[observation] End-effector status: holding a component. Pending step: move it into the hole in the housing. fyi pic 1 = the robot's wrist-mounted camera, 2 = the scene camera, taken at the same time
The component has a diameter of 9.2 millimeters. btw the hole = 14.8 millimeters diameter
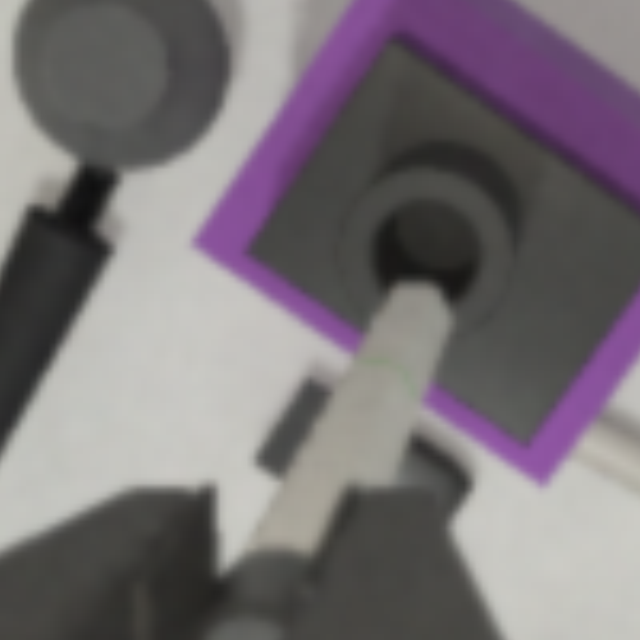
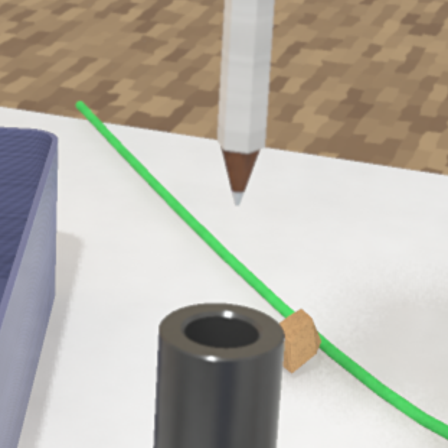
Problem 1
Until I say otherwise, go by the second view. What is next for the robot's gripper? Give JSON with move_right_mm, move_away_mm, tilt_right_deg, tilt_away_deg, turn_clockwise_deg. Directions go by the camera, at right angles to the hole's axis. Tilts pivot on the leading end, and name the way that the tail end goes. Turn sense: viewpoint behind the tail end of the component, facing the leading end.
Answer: {"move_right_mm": -1.5, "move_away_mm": 1.9, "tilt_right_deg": 0, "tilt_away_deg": 0, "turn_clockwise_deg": 0}
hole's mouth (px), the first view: x=425, y=256
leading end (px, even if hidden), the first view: x=423, y=300
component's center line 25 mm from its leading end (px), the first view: x=406, y=335
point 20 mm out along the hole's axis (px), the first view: x=413, y=278
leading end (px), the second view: x=237, y=205
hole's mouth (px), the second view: x=221, y=329
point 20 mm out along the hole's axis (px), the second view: x=227, y=234
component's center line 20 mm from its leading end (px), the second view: x=243, y=104
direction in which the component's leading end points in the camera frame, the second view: [-0.05, 0.94, 0.33]
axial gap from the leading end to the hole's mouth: 27.0 mm
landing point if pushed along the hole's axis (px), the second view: x=229, y=334
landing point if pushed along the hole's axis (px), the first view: x=438, y=268
